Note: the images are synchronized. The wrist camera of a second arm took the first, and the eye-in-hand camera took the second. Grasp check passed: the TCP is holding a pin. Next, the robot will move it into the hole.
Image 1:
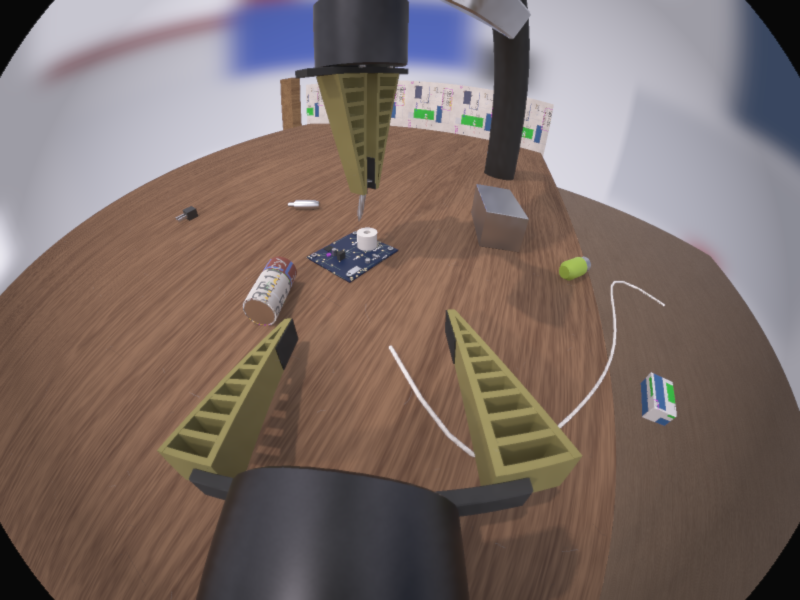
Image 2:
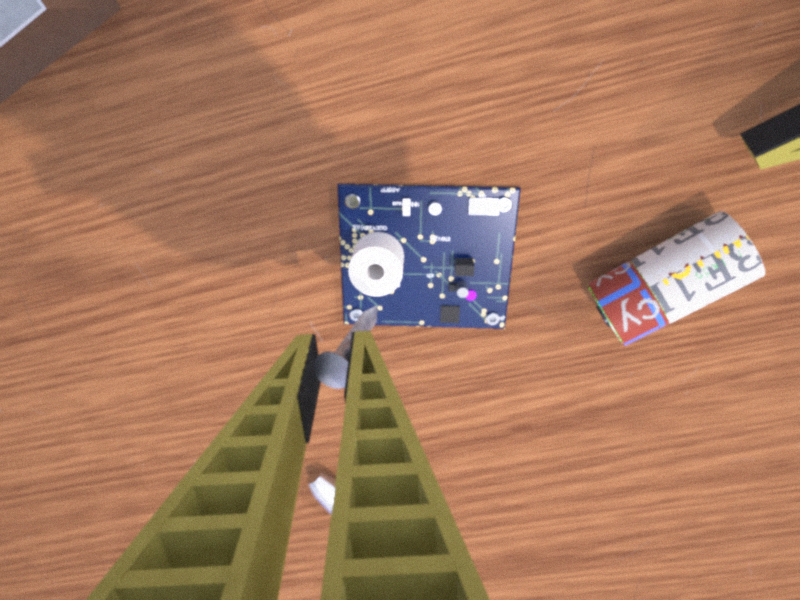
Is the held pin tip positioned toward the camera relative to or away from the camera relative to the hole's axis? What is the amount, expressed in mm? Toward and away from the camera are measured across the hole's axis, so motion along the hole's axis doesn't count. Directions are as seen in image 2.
away, 8.9 mm
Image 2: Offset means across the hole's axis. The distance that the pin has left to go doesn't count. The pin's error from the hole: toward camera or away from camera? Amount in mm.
Away from camera, 8.9 mm.
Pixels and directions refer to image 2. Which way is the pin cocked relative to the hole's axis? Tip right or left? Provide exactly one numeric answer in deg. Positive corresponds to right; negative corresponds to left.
13
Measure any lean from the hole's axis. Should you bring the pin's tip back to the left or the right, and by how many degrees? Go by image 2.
The left, 13°
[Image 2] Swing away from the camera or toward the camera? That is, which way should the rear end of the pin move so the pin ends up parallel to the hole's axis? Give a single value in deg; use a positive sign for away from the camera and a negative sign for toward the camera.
-3
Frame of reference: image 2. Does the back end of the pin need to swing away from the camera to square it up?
No
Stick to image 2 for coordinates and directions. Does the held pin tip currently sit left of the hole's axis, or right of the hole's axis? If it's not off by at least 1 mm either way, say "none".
right
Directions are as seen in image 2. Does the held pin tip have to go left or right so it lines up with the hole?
left
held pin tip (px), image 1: (359, 221)
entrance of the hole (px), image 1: (367, 232)
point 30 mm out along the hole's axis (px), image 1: (366, 202)
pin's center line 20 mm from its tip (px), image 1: (362, 200)
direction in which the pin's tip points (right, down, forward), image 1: [-0.19, 0.85, 0.50]
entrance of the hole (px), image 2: (375, 272)
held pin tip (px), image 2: (376, 306)
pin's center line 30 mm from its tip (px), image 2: (345, 352)
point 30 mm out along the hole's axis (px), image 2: (367, 313)
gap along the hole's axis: 8.4 mm
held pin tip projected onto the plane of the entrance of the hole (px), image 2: (378, 295)
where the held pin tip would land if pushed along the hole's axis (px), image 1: (359, 229)
